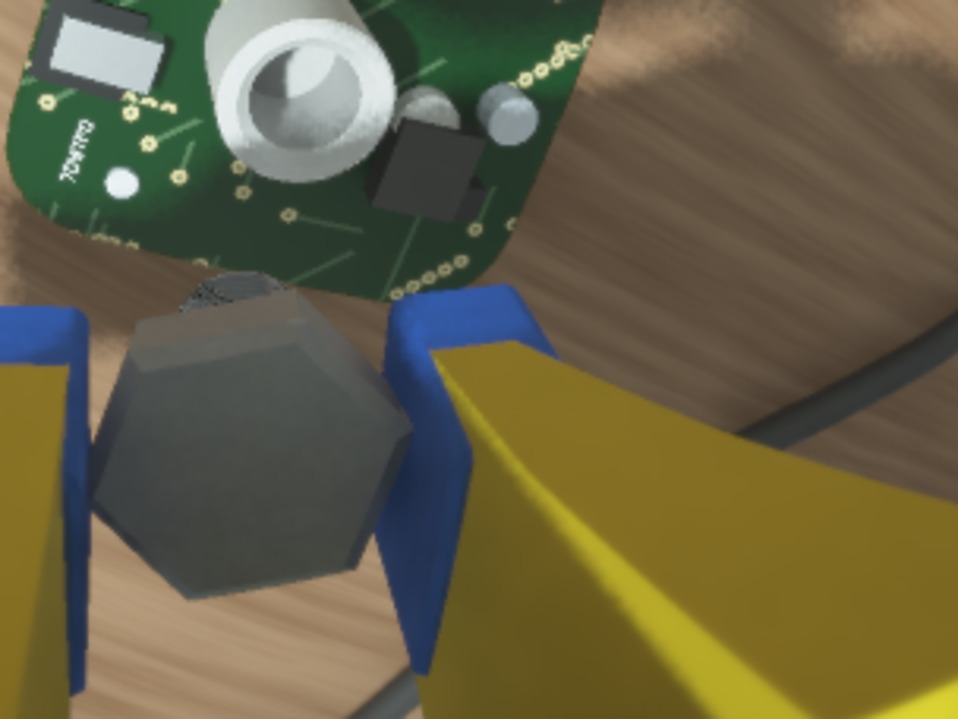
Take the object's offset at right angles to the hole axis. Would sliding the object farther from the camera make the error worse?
Yes
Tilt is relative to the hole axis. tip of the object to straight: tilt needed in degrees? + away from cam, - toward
-19°
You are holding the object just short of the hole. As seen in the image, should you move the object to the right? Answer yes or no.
Yes
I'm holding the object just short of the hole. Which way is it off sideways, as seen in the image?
Left.
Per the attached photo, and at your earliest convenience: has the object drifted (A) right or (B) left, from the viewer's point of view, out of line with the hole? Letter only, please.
B
